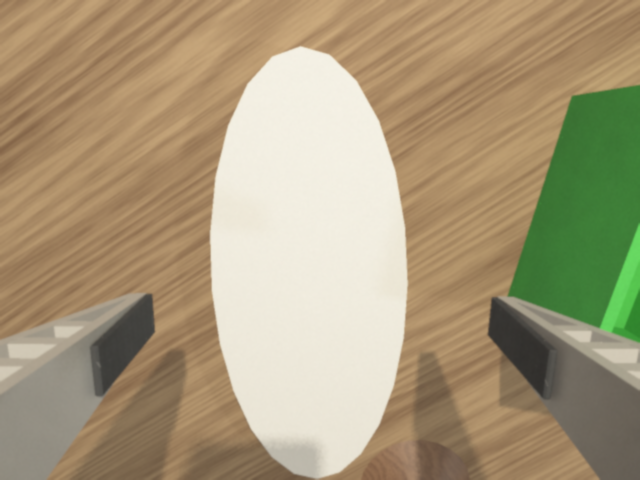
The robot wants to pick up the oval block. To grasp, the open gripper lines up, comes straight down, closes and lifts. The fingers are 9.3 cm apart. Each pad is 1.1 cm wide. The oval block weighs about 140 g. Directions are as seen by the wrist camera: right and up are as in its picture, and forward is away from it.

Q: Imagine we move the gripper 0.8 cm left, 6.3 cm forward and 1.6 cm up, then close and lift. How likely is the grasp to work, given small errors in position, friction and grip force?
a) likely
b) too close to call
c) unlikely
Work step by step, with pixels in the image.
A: Open fingertips: (191, 251) and (412, 253)
Their height above the table: 0.4 cm
Way in: clear.
The fingers overlap it by 0.9 cm from their tips.
Width at the pads: 7.8 cm
Once gripped, the pads press on it head-on.
Weight: about 140 g
Center of mass: (310, 282), 1.2 cm horizontally from the middle of where it's gripped
The pads can hold that.
Answer: a
